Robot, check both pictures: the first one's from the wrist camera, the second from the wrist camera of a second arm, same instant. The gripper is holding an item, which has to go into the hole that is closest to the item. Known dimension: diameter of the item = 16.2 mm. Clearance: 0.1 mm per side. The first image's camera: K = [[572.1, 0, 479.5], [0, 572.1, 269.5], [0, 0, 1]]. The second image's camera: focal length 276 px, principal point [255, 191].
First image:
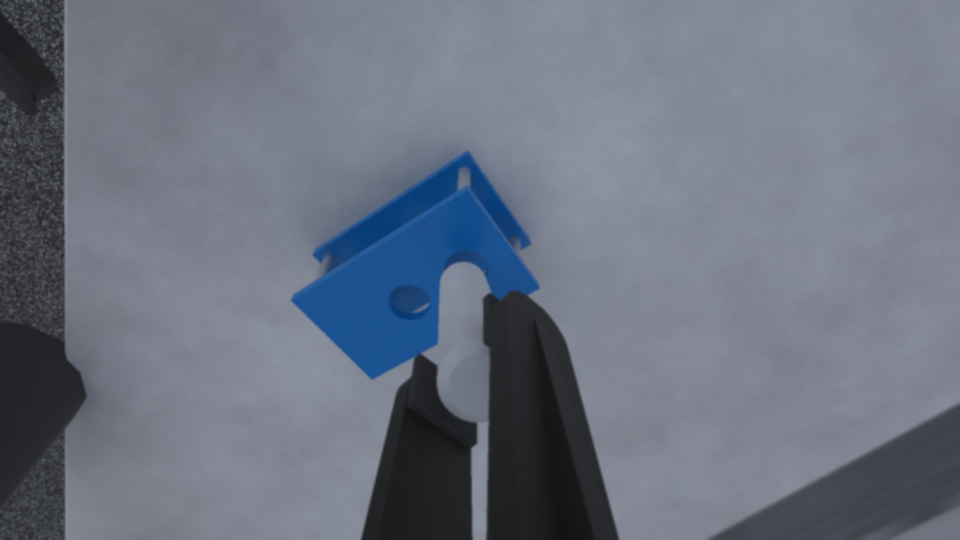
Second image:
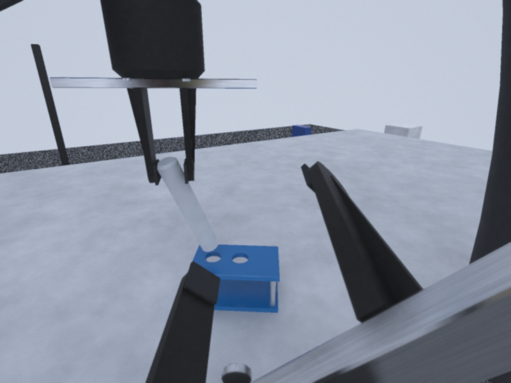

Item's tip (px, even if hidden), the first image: [463, 284]
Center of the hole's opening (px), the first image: [466, 269]
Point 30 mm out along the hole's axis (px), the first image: [465, 317]
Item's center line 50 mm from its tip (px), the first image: [469, 321]
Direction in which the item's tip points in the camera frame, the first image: [-0.06, -0.17, 0.98]
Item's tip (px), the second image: [210, 246]
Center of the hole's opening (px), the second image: [212, 257]
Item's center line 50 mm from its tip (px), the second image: [190, 207]
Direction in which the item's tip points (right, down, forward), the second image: [0.25, 0.77, 0.59]
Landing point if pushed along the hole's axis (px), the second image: [211, 258]
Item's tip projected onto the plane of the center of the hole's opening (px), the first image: [463, 263]

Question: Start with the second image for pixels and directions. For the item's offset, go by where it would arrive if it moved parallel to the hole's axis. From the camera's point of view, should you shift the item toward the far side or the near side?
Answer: The far side

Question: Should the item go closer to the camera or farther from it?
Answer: Farther

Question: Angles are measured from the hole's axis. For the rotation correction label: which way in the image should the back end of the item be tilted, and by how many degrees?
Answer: Right, 17°

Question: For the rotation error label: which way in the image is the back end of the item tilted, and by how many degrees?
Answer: Left, 17°

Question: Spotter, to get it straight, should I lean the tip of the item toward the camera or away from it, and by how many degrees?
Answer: Toward the camera, 13°

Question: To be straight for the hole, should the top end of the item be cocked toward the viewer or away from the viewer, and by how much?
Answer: Away from the viewer, 13°

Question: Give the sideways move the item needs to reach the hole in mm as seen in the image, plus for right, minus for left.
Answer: +1 mm

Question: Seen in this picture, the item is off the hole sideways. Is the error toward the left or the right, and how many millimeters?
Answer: Toward the left, 1 mm
